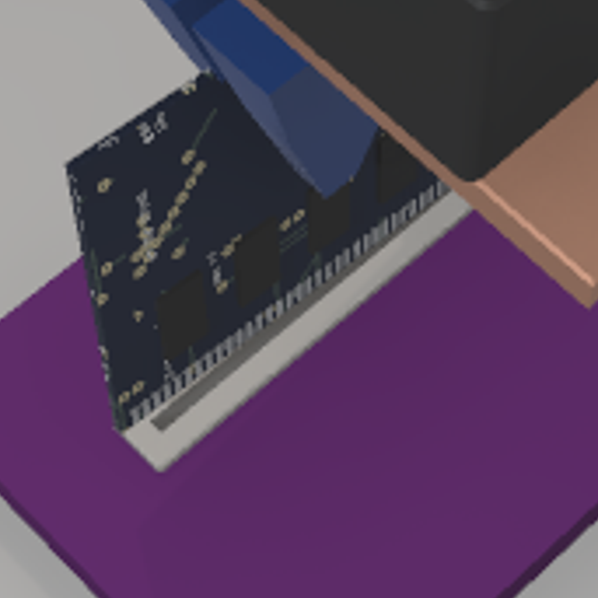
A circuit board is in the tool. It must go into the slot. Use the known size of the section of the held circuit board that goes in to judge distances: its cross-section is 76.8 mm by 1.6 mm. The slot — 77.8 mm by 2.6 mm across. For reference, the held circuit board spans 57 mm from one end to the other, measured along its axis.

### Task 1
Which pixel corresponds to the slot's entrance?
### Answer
x=344, y=270

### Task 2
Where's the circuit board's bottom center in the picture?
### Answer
x=313, y=285

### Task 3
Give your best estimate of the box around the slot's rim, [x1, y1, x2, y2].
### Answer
[153, 123, 521, 429]

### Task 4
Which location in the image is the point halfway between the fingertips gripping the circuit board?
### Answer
x=301, y=152

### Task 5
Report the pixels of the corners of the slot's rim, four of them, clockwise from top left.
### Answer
x=153, y=418, x=509, y=123, x=521, y=133, x=165, y=429

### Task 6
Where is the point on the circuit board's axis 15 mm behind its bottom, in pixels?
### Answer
x=310, y=221

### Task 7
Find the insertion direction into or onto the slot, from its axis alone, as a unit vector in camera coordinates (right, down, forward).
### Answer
[-0.01, 0.46, 0.89]

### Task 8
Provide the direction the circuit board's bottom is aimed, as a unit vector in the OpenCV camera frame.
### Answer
[0.00, 0.59, 0.81]

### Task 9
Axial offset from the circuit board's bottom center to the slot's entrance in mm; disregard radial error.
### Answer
5.0 mm

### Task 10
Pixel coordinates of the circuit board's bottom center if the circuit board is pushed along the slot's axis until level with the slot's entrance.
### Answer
x=314, y=301

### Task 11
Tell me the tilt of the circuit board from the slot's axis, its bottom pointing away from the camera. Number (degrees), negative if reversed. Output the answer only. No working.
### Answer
-9

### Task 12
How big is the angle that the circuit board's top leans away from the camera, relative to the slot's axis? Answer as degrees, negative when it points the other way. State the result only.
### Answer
+9

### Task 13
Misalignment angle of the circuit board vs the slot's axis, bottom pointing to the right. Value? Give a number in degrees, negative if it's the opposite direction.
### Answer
0

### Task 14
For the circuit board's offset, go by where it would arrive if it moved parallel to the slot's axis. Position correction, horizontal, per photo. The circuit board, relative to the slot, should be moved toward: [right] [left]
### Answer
Right

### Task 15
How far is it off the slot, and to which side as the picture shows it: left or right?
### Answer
4.8 mm to the left

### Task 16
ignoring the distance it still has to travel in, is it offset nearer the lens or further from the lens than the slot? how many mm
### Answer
nearer the lens, 5.5 mm

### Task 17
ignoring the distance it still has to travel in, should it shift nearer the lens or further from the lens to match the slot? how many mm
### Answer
further from the lens, 5.5 mm

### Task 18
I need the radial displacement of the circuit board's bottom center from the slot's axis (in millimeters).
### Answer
7.3
